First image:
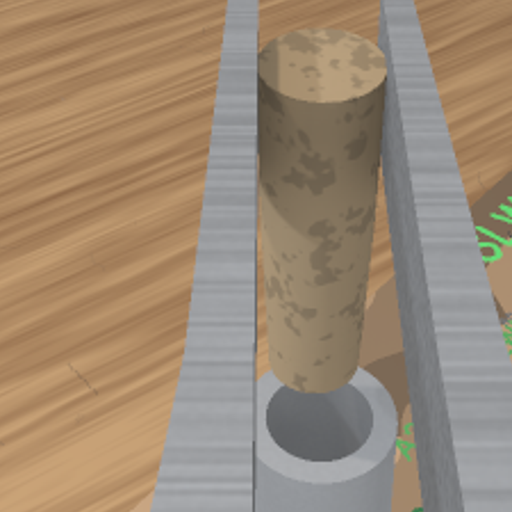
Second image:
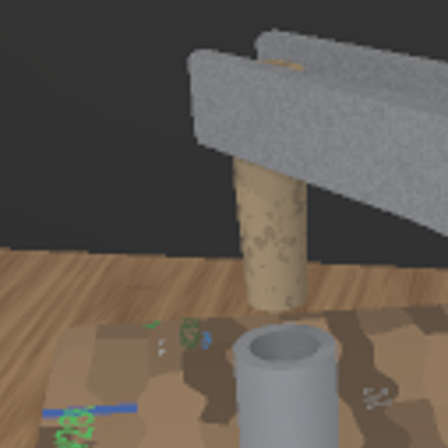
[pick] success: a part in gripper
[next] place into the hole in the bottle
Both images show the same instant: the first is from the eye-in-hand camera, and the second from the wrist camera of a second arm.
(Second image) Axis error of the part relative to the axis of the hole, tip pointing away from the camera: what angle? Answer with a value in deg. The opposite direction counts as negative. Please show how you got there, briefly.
If it were straight, the part would be seen about 65° from end-on
It's seen about 65° from end-on
Its upper end leans 65 - 65 = 0°
=> 0
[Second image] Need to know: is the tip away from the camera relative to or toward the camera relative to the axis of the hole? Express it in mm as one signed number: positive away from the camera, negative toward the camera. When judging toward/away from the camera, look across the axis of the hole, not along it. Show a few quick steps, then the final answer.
The second image: tip at [277, 299], hole at [284, 345]
The first image: tip at [313, 358], hole at [319, 417]
Let g be the gap along the axis, d the offset away from the second image's camera, and s the offset to the right in the second image
s ≈ -0.9 mm
In the second image it looks 8.9 mm out along the axis: 0.89 g + 0.45 d = 8.9
In the first image it looks -0.9 mm across the axis (right is positive): 0.64 d + 0.77 s = -0.9
Solving: g = 10.2 mm, d = -0.3 mm
=> -0.3
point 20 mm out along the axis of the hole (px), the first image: [323, 302]
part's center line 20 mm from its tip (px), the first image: [317, 235]
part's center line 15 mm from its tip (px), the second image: [273, 225]
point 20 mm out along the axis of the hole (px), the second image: [279, 250]
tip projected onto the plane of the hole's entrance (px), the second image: [279, 346]
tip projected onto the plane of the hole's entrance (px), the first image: [312, 414]
